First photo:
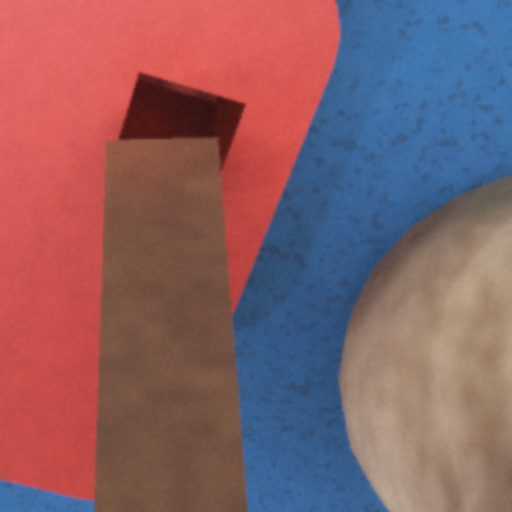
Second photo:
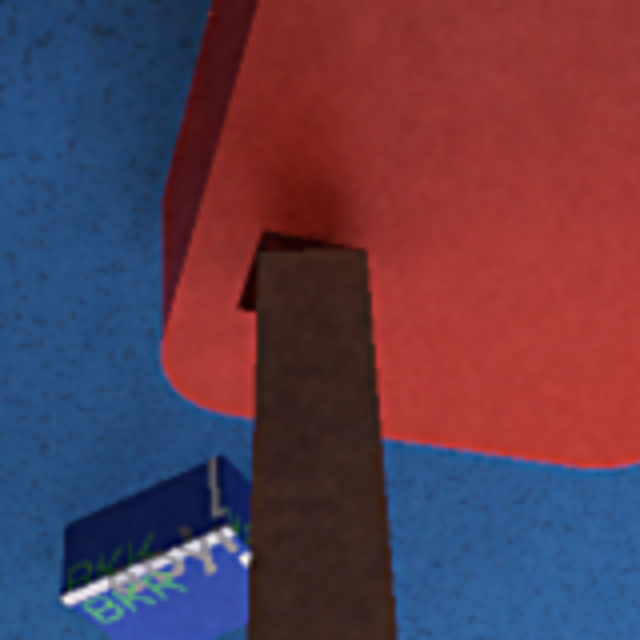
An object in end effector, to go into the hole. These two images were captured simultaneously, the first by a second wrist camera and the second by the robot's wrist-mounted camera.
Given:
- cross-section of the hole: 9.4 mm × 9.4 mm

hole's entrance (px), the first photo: [176, 136]
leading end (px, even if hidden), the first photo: [162, 182]
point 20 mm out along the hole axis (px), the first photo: [166, 262]
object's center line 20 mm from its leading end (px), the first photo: [166, 340]
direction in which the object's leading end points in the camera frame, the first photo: [-0.01, -0.69, 0.72]
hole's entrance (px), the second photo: [299, 280]
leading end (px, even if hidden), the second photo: [314, 292]
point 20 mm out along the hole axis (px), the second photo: [316, 445]
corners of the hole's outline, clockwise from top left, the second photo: [262, 229], [365, 249], [333, 326], [235, 309]
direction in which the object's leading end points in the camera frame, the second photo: [-0.01, -0.69, 0.72]
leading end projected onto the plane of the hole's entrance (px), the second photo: [310, 261]
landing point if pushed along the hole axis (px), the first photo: [165, 158]

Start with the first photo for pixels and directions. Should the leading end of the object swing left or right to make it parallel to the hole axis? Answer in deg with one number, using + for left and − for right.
-4

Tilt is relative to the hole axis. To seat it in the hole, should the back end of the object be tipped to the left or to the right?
left

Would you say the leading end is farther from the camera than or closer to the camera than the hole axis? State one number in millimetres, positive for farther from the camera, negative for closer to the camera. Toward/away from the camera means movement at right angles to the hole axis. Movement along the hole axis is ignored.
2.2

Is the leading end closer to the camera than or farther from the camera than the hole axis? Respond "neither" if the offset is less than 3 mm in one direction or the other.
neither

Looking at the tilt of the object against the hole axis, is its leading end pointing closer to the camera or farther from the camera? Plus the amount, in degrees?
6° closer

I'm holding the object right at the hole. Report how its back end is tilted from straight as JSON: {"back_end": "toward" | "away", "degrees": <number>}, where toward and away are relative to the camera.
{"back_end": "away", "degrees": 6}

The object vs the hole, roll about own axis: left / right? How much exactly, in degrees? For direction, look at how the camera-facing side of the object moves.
18° left

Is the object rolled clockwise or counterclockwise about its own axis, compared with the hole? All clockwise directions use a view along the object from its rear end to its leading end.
counterclockwise

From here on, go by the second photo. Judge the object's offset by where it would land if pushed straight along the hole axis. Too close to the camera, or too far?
Too close.

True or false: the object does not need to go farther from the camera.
False
